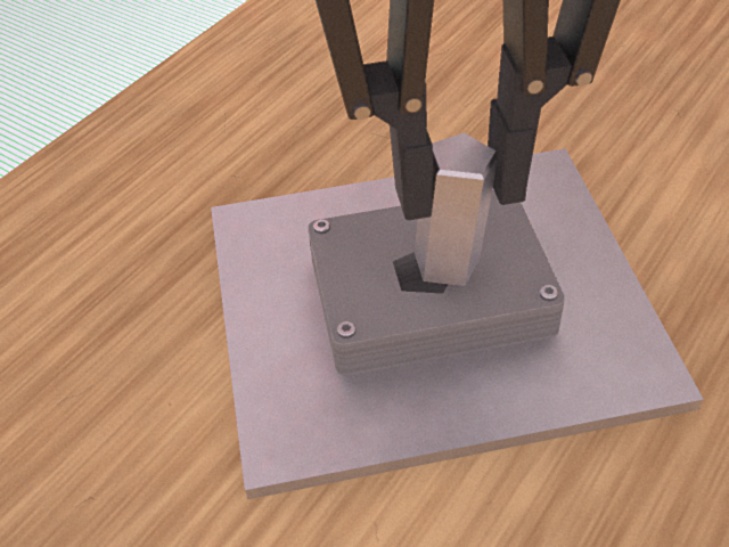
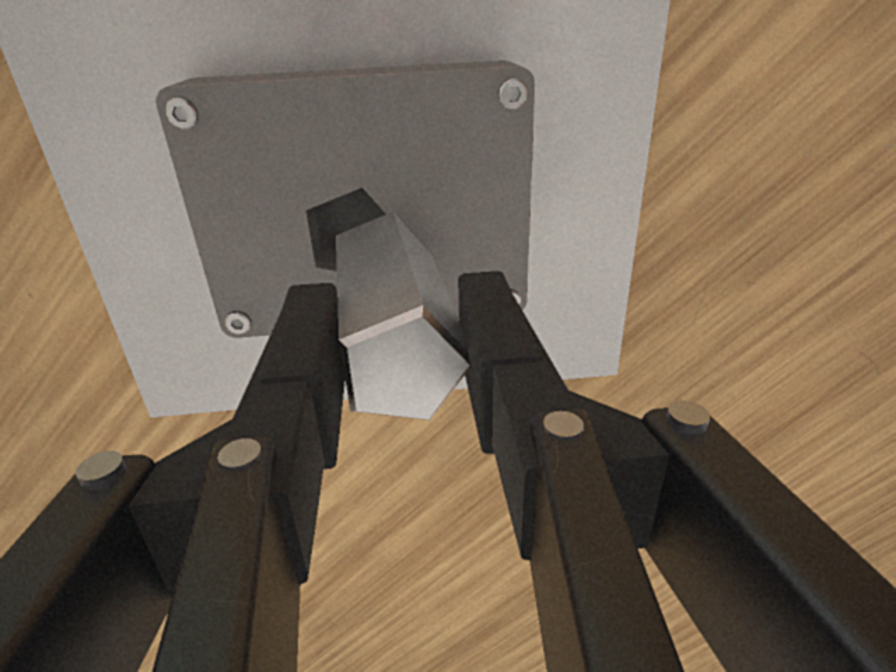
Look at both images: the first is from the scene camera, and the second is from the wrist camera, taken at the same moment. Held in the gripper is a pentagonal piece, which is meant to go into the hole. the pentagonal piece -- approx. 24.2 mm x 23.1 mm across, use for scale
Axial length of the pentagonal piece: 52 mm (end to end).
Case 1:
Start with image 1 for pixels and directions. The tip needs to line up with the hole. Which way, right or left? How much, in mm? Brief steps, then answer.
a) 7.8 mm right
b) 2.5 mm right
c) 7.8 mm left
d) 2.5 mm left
Tip at (445, 265), hole at (424, 271)
Gap along the axis ≈ 5.8 mm
Pushed straight in, it lands at (445, 276)
Its miss has a component of 21.1 px right
Scale that way ≈ 2.69 px/mm
Offset = 21.1 / 2.69 = 7.8 mm
Answer: c
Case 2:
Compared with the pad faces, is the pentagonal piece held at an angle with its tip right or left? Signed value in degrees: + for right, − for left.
-5
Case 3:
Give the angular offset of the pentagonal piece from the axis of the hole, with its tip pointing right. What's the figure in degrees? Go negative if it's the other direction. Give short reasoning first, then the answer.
Tip at (445, 265)
50 mm back along its center line: (461, 159)
If it were straight, that would be at (449, 161)
The difference has a component of 12.6 px right
At about 3.08 px/mm, that's 12.6 / 3.08 = 4.1 mm
Its tail end leans asin(4.1 / 50) = 5° that way, so its tip points left
Answer: -5
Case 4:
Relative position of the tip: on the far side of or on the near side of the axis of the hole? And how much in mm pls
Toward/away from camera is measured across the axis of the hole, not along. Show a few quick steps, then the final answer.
Image 1: tip at (445, 265), hole at (424, 271)
Image 2: tip at (381, 258), hole at (352, 236)
Let g be the gap along the axis, d the offset away from image 1's camera, and s the offset to the right in image 1
s ≈ 7.8 mm
In image 1 it looks 2.1 mm out along the axis: 0.68 g + 0.74 d - 0.01 s = 2.1
In image 2 it looks 4.2 mm out along the axis: 0.35 g - 0.94 d = 4.2
Solving: g = 5.7 mm, d = -2.3 mm
Answer: Near side, 2.3 mm
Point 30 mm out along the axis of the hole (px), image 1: (424, 213)
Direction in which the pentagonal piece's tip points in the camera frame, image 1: [-0.04, 0.69, 0.73]
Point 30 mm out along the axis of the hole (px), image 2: (345, 286)
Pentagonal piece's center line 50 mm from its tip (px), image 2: (403, 366)
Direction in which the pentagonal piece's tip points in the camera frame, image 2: [-0.18, -0.50, 0.85]
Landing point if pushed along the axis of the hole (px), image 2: (381, 249)
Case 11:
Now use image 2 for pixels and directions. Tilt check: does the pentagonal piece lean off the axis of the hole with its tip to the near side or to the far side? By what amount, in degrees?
Far side, 1 degree
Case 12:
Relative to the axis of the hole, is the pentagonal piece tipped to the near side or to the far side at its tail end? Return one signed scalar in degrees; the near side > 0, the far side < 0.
+1
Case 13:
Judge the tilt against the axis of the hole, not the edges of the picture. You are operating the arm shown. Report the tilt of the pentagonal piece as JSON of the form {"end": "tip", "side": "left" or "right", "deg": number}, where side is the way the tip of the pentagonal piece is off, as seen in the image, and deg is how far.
{"end": "tip", "side": "left", "deg": 5}
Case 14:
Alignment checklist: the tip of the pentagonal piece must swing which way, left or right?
right
